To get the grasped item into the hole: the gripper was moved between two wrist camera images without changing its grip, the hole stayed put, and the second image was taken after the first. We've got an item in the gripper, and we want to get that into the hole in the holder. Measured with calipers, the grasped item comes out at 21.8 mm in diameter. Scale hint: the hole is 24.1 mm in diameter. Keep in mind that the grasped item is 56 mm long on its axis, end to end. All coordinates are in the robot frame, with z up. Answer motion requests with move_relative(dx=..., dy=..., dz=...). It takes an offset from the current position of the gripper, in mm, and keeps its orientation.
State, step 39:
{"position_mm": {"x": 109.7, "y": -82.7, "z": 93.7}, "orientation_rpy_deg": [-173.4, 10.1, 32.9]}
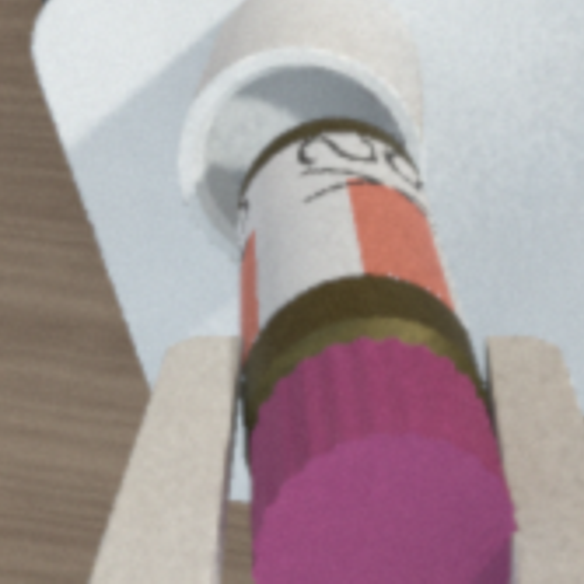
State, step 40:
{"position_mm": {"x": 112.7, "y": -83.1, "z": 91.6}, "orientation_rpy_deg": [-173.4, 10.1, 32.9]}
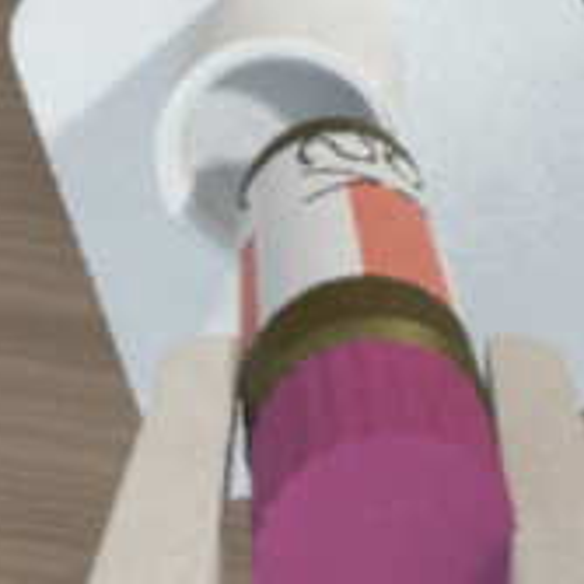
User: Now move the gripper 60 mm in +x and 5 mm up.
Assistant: move_relative(dx=60.0, dy=0.0, dz=5.0)
